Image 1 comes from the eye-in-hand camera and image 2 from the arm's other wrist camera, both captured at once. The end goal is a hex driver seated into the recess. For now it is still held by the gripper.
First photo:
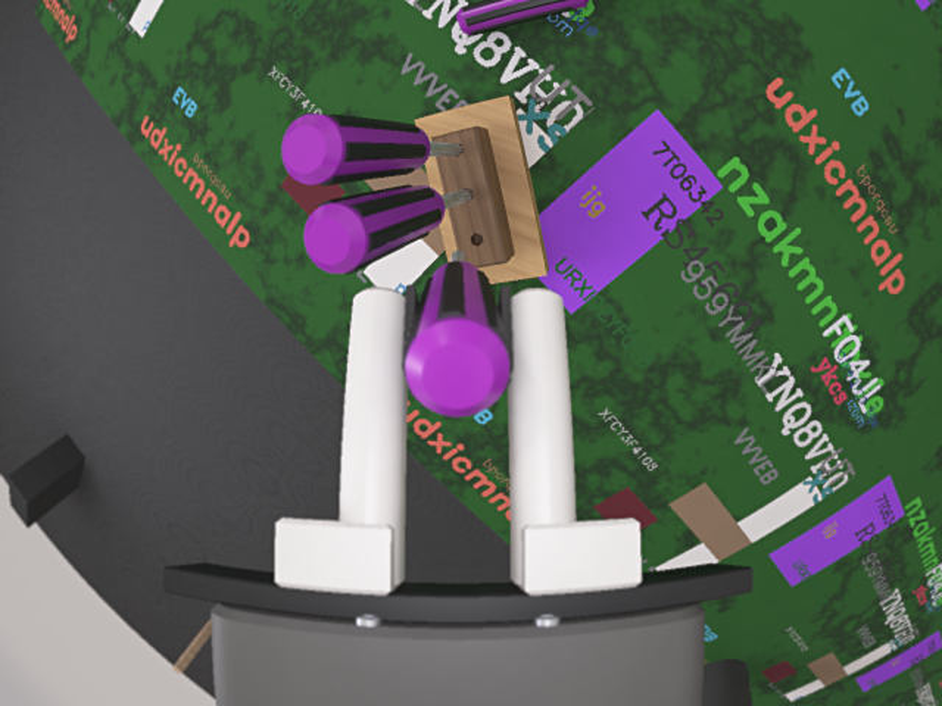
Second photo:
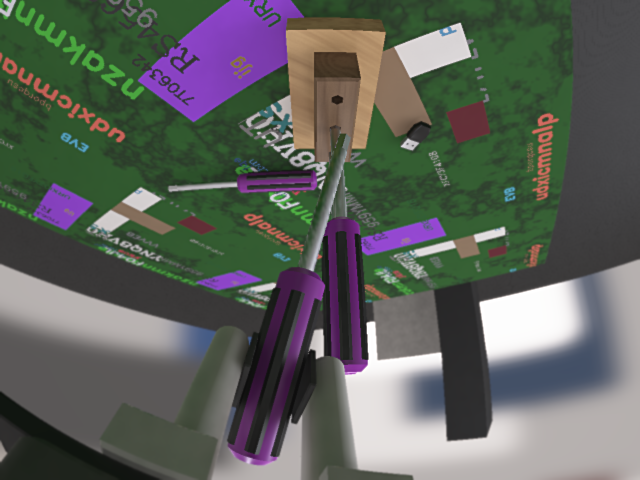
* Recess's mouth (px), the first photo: [476, 239]
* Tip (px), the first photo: [458, 256]
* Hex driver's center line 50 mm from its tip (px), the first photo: [458, 275]
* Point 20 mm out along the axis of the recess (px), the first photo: [467, 246]
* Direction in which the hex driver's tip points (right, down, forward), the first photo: [-0.02, -0.33, 0.94]
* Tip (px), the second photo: [344, 137]
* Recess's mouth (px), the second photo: [337, 100]
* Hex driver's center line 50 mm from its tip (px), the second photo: [318, 223]
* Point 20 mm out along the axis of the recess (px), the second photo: [339, 124]
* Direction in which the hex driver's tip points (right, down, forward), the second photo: [0.25, -0.87, 0.41]
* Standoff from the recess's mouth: 31.1 mm
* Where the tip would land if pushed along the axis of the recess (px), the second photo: [340, 97]
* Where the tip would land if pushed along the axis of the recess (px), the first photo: [474, 244]
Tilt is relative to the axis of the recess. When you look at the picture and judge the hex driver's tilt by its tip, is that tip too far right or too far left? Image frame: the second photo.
The tip is too far right.
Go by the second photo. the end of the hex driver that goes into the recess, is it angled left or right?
right
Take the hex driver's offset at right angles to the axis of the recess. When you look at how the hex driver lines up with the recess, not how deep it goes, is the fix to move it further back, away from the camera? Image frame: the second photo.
Yes
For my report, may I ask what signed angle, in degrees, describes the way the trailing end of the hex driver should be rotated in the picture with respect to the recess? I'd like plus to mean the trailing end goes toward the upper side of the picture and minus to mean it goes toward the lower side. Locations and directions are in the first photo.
-3.8°
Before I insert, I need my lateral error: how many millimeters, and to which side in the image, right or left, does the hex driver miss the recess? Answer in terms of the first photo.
1.4 mm, left
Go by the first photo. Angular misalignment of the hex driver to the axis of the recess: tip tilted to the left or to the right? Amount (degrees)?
Left, 15.2 degrees
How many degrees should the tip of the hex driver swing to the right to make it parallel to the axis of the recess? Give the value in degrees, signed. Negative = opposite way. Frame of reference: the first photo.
15.2
